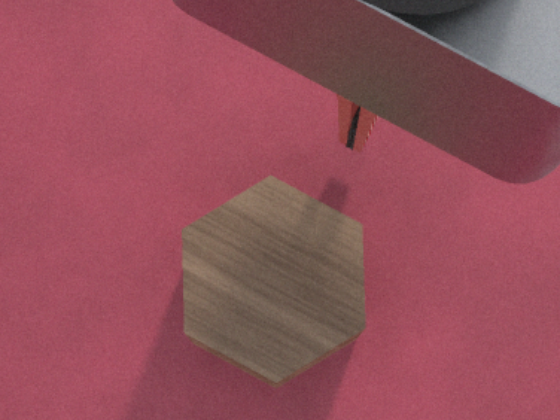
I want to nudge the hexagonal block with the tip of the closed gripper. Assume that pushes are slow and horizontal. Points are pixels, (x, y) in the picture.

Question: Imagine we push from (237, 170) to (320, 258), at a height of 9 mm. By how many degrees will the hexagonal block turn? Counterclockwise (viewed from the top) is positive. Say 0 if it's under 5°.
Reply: -36
